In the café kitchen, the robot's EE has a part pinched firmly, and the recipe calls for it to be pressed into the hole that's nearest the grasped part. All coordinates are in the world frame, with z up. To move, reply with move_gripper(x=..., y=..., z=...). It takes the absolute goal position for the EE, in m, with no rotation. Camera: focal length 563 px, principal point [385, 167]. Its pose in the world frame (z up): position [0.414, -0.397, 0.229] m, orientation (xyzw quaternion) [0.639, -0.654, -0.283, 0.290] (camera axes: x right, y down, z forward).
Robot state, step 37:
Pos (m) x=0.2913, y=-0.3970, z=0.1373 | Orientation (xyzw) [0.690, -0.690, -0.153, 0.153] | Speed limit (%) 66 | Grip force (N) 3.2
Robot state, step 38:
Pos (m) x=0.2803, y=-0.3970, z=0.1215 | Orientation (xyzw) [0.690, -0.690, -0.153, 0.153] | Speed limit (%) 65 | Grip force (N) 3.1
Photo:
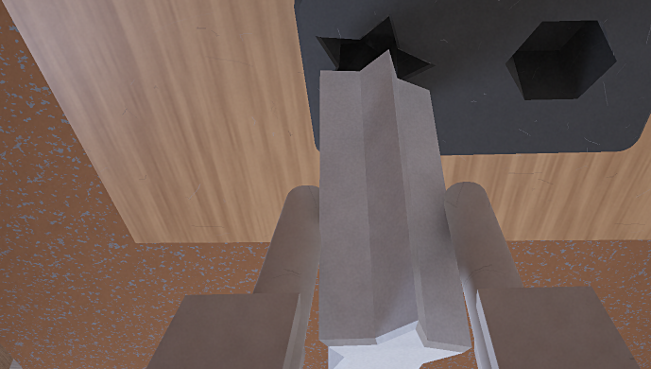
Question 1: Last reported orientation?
[0.690, -0.690, -0.153, 0.153]
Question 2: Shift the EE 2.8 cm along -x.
move_gripper(x=0.2523, y=-0.3970, z=0.1215)
